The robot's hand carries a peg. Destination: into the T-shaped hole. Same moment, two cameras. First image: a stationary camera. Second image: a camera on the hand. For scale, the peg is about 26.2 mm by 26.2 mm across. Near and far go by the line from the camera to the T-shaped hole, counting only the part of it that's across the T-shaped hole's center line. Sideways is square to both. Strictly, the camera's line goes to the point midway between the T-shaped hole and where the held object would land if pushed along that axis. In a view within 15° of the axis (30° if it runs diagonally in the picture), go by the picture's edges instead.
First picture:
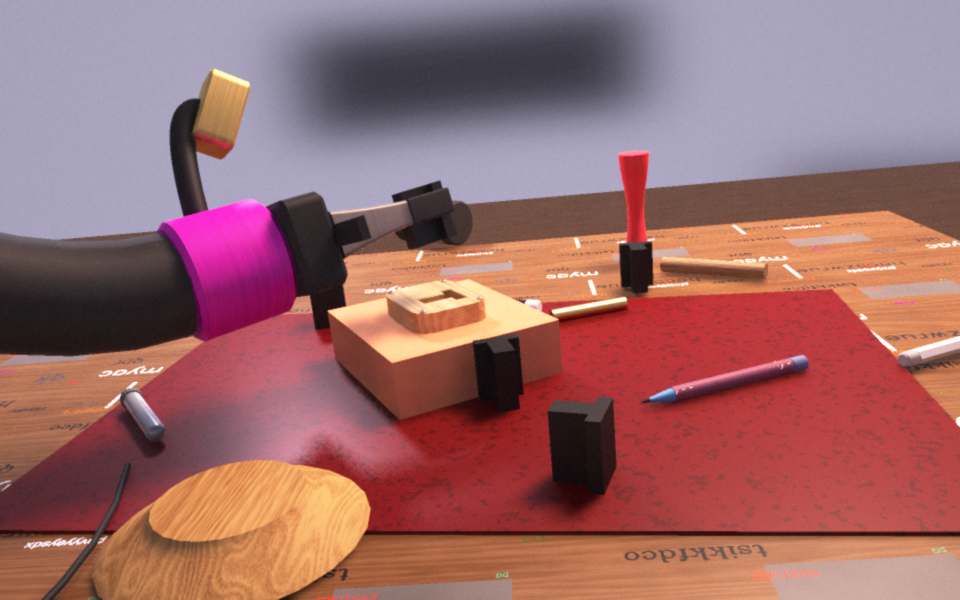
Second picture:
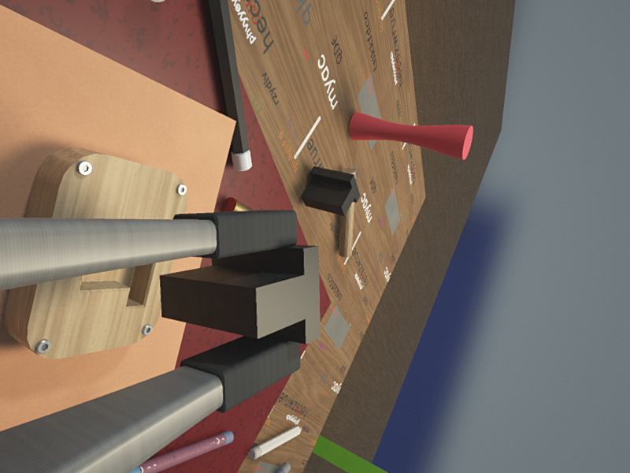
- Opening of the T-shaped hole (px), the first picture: (440, 296)
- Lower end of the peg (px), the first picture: (430, 243)
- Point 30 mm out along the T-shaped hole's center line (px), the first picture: (434, 251)
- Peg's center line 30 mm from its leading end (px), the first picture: (415, 197)
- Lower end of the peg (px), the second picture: (197, 287)
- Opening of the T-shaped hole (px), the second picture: (121, 272)
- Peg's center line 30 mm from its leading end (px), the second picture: (273, 299)
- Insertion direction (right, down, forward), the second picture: [-0.85, -0.25, 0.46]
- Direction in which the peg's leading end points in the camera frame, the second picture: [-0.83, -0.03, 0.56]
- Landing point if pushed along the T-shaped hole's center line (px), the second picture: (124, 256)
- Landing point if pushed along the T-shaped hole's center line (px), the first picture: (436, 295)
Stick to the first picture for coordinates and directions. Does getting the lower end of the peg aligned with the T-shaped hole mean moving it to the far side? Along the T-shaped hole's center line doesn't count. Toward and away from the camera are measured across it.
No
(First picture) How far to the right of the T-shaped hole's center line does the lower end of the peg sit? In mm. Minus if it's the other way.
-2
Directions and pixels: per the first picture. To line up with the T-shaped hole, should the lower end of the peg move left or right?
Right
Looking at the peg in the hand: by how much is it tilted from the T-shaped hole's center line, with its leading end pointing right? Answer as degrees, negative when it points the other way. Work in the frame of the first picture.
11
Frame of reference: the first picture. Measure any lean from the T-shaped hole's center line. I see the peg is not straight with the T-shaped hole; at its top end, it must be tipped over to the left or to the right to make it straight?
It must be tipped to the right.
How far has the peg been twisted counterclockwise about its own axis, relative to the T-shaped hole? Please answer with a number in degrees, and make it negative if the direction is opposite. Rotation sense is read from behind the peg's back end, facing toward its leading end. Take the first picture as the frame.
9
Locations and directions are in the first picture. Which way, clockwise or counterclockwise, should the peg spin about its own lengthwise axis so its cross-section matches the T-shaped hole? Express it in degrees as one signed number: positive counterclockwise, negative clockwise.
-9
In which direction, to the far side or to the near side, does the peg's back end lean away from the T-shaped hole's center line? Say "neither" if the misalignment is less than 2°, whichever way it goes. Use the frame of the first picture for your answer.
Far side
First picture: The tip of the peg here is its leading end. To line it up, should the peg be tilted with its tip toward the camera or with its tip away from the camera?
Tilt it 9° with its tip away from the camera.
